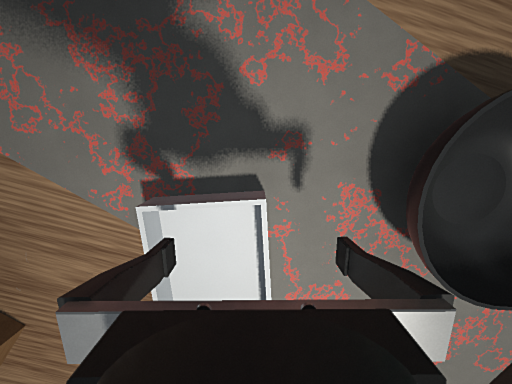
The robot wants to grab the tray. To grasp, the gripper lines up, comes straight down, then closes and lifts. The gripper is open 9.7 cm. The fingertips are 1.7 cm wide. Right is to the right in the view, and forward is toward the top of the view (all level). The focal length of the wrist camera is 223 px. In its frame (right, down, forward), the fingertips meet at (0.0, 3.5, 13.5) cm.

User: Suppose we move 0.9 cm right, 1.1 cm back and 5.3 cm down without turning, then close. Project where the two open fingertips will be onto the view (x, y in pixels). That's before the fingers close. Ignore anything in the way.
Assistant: (209, 233) and (324, 232)

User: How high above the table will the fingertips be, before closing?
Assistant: 1.3 cm

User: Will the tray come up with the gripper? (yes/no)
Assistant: yes

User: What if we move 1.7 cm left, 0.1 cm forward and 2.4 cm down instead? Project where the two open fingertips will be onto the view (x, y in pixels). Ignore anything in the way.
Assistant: (163, 232) and (300, 232)
